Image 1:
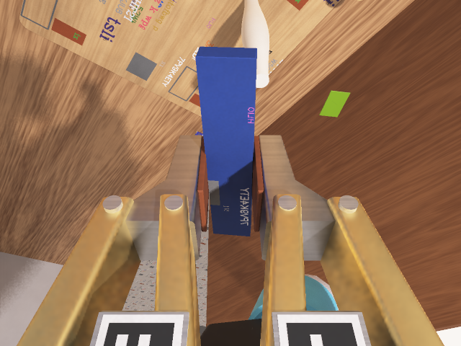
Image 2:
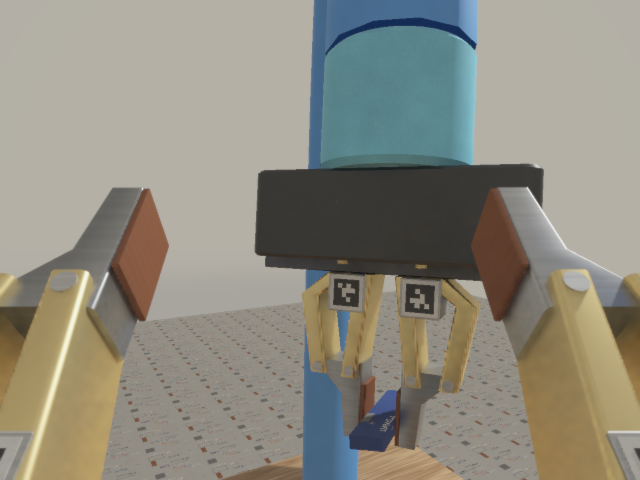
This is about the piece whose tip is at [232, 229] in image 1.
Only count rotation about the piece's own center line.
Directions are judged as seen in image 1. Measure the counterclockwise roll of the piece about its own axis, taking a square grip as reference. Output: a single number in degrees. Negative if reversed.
-6

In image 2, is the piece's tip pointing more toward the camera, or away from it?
Toward

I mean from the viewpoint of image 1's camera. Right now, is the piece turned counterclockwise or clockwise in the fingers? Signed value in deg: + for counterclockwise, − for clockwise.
-6
